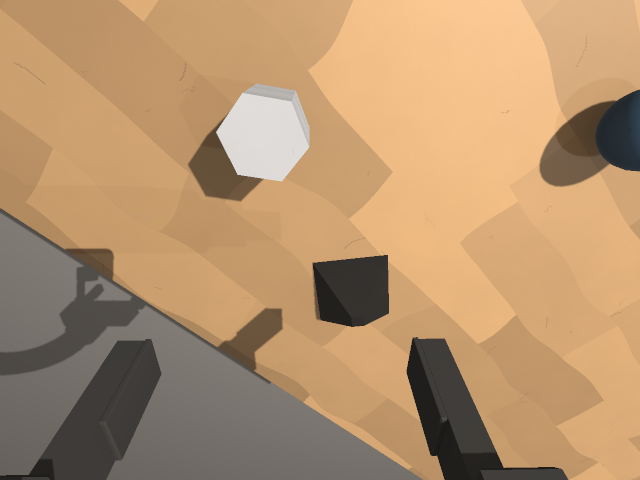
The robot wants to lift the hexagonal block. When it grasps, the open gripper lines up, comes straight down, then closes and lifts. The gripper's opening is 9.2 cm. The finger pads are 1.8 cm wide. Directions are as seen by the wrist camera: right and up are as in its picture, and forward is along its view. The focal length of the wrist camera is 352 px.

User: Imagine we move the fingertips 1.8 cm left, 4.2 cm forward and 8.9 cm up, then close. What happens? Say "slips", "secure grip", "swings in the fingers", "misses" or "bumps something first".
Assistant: secure grip

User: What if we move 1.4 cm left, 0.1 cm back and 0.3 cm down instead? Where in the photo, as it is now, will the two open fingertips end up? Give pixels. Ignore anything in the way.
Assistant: (118, 366) and (372, 364)

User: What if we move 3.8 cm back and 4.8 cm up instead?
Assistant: (87, 216) and (446, 217)

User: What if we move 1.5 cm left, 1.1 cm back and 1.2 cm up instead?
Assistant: (97, 330) and (373, 328)

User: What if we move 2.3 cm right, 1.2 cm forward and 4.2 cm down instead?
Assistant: (228, 452) and (458, 449)
